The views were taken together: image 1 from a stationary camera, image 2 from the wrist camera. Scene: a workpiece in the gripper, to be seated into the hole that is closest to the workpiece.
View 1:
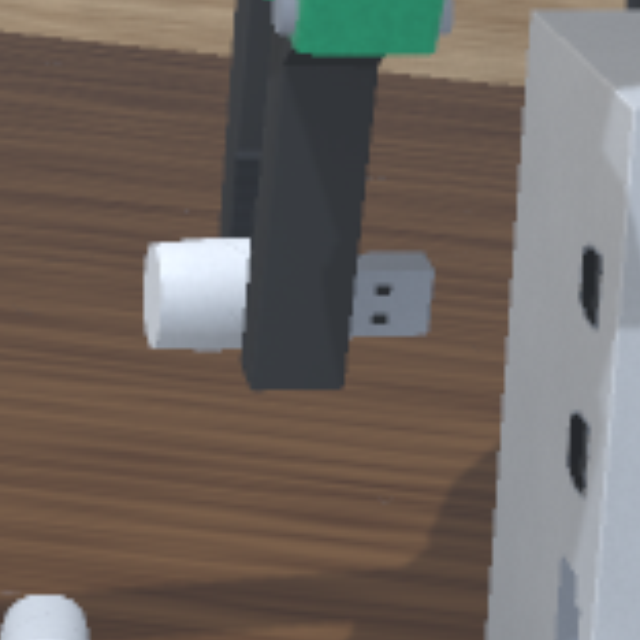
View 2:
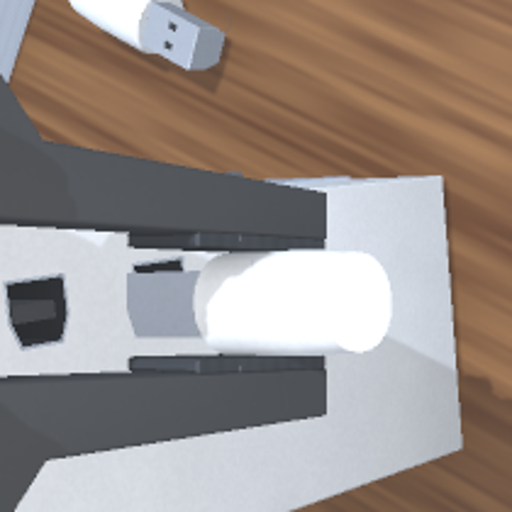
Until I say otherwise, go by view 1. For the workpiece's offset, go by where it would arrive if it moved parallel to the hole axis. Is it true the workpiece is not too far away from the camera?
Yes
